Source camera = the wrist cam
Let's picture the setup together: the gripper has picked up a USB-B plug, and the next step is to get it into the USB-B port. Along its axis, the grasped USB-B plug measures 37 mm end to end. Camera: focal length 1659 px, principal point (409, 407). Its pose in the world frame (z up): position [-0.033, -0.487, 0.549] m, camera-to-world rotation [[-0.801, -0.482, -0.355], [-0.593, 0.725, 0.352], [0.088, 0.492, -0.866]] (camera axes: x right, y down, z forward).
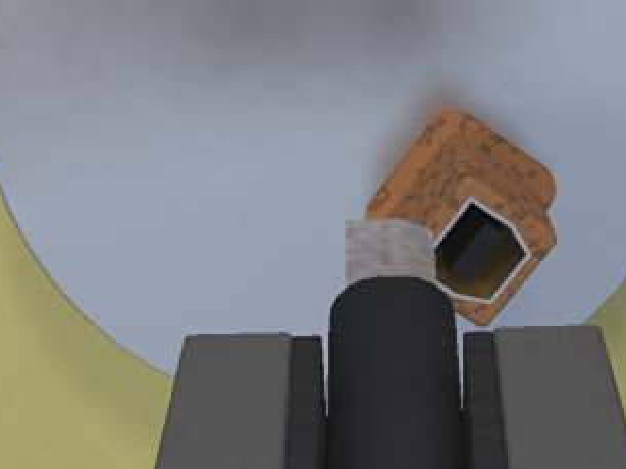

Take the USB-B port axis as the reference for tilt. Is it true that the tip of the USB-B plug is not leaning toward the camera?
No
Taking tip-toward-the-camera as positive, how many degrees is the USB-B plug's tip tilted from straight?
9 degrees
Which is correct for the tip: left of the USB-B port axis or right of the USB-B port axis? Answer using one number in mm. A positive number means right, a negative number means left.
-7.6
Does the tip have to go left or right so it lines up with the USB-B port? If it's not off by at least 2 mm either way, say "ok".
right
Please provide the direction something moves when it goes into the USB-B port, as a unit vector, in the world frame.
[0.00, 0.00, -1.00]
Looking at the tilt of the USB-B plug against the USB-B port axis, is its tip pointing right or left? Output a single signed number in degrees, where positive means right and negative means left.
6
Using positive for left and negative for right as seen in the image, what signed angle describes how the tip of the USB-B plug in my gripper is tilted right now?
-6°
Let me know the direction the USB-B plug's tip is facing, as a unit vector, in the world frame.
[0.05, -0.17, -0.98]
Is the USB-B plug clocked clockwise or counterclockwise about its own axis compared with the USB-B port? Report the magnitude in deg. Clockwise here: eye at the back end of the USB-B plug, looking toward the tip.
counterclockwise, 38°
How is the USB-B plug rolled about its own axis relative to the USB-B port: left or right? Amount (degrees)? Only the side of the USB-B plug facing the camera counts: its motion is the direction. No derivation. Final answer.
left, 38°
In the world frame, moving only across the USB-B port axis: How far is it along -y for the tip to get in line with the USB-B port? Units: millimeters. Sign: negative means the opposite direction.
-1.4
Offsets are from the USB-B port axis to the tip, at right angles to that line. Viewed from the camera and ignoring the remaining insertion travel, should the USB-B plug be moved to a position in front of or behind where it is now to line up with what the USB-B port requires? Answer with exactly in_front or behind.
behind
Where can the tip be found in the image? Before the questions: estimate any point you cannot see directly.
(390, 256)
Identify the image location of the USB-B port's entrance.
(476, 256)
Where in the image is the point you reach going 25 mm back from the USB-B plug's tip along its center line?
(395, 448)
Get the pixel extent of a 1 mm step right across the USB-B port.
10.2
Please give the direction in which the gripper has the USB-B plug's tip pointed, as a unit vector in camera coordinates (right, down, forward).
[-0.02, -0.63, 0.77]
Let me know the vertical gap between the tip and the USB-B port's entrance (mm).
19.2 mm
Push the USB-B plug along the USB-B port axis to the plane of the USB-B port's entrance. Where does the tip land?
(375, 173)
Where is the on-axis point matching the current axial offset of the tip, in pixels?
(503, 346)
